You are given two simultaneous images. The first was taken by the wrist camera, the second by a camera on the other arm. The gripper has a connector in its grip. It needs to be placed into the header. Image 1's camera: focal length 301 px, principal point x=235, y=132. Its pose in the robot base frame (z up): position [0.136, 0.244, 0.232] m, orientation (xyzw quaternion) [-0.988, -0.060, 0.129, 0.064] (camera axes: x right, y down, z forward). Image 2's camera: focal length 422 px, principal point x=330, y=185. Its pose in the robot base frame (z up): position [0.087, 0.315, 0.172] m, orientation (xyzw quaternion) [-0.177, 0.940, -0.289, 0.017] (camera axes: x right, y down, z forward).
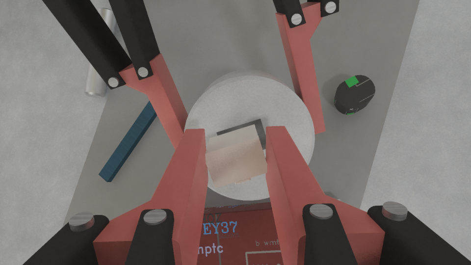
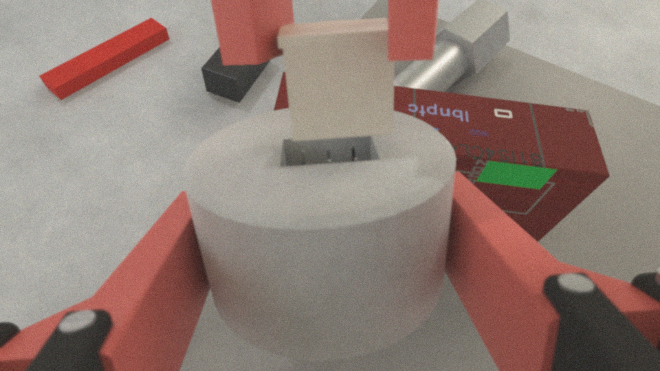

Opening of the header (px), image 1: x=243, y=140
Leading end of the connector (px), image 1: x=236, y=145
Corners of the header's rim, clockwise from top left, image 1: x=216, y=132, x=260, y=118, x=269, y=147, x=226, y=160
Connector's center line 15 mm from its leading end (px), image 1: x=236, y=157
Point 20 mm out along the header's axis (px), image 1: x=243, y=155
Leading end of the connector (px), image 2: x=340, y=125
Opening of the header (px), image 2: x=328, y=148
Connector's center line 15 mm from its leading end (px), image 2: x=337, y=57
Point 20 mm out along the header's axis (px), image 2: x=323, y=60
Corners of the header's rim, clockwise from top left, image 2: x=283, y=139, x=370, y=133, x=379, y=159, x=280, y=166
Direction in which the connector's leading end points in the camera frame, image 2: [0.05, 0.87, 0.49]
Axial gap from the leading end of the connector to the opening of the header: 5 mm
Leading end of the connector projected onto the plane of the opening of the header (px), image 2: x=341, y=148
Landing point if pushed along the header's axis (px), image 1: x=237, y=141
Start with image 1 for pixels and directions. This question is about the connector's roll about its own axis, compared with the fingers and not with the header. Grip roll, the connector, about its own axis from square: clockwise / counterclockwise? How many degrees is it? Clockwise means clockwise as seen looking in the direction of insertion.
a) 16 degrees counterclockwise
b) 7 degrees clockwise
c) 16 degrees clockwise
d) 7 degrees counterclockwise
a
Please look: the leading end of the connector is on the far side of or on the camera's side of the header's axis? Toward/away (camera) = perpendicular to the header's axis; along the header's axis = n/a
Far side
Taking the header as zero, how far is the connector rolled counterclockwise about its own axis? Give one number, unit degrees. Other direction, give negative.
0
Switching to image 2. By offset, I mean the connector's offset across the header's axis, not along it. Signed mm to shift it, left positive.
3 mm
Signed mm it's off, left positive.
-3 mm
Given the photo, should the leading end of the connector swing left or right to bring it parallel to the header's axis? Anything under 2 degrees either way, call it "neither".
neither
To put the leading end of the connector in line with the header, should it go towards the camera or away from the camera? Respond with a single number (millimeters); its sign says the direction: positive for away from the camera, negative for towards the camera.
0
